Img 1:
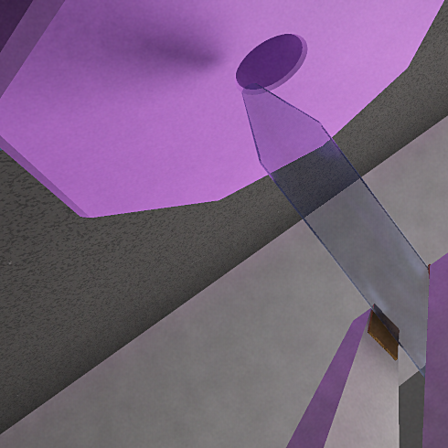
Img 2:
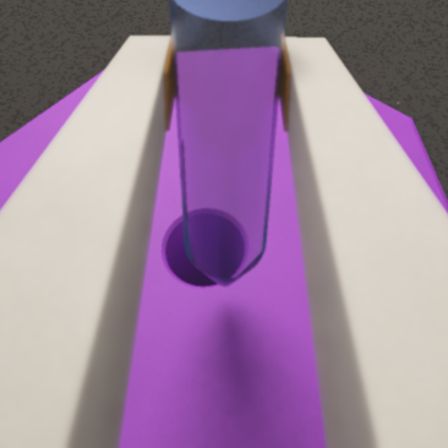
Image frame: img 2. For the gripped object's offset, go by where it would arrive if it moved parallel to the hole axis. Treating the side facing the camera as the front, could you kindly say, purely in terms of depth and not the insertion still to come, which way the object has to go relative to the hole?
Toward the back
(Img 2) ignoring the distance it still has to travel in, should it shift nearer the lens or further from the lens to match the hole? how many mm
further from the lens, 13.2 mm
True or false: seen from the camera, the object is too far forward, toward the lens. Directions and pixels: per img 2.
True
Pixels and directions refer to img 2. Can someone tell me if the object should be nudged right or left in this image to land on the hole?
It should be nudged left.
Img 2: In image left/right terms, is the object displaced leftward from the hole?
No
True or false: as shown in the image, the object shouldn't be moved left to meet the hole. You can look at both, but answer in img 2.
False
